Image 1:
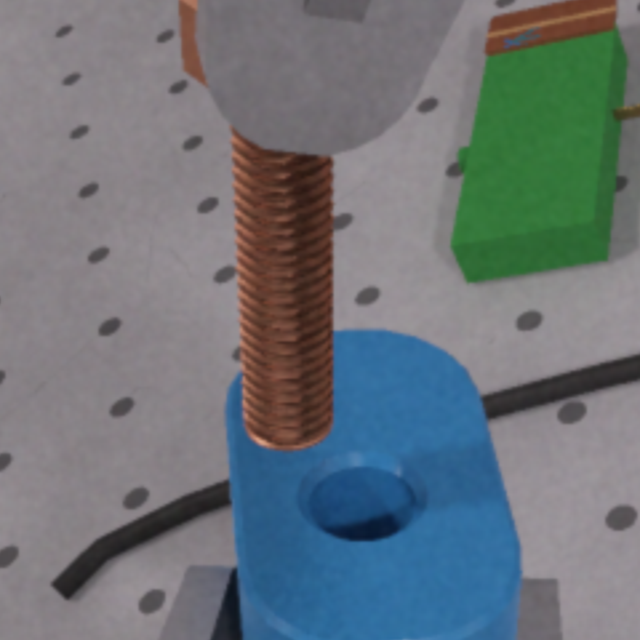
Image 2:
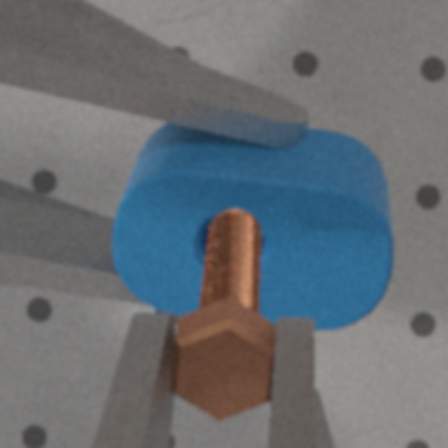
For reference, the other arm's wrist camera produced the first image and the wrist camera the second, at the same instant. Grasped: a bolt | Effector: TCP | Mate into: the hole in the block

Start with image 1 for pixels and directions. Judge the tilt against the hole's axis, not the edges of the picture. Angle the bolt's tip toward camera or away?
away

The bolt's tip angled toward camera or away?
toward

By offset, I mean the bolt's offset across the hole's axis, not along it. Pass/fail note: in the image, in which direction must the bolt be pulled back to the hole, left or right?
Right
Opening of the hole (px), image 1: (362, 495)
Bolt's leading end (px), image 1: (288, 424)
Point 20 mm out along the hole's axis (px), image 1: (362, 258)
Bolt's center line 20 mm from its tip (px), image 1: (283, 158)
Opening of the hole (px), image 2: (232, 246)
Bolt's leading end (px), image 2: (235, 232)
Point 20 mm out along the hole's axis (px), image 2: (218, 325)
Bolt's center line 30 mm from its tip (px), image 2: (224, 370)
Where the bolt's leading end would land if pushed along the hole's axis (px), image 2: (239, 209)
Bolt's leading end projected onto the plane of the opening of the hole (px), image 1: (291, 498)

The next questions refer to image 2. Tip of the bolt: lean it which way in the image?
Right
